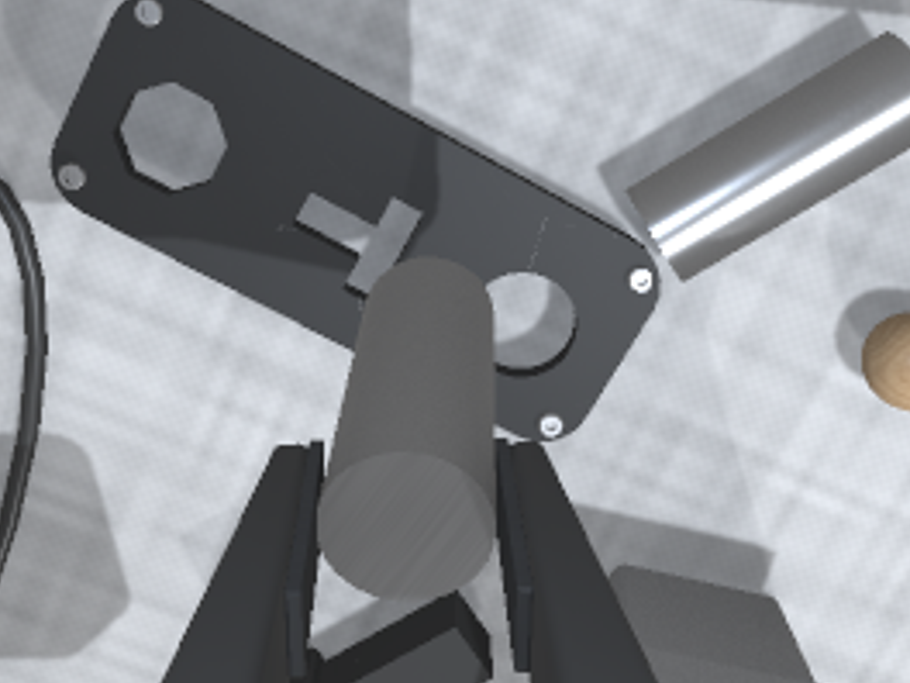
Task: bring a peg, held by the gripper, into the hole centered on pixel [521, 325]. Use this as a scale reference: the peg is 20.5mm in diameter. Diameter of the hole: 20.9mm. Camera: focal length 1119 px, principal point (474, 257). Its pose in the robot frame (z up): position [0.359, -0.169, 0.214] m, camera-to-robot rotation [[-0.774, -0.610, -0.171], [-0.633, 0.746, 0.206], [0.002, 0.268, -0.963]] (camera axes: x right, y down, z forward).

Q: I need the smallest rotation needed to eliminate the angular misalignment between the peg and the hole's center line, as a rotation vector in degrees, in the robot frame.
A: [6, 4, 0]
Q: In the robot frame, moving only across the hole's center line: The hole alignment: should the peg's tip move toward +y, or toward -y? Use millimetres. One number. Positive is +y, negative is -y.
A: -0.3
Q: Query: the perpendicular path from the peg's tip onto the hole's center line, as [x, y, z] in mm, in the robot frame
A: [-20.7, -0.3, 0.0]
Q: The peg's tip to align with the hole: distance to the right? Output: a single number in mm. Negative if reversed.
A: 15.9
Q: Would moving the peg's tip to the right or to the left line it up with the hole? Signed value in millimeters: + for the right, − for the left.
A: 15.9
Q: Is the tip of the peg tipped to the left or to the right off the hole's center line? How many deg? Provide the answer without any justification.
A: Right, 1 degree
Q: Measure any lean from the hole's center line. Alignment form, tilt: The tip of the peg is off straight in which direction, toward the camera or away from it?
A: The tip is off straight by 8° toward the camera.
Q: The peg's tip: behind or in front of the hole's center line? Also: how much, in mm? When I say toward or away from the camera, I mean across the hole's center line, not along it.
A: In front, 13.2 mm
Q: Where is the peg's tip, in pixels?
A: (429, 316)
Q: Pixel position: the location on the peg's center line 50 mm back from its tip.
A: (408, 506)
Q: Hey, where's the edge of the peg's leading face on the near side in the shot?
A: (426, 257)
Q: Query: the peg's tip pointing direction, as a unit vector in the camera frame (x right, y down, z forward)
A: [0.01, -0.39, 0.92]
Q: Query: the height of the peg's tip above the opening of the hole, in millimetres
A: 32.8 mm
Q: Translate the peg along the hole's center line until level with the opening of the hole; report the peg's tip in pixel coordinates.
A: (435, 260)
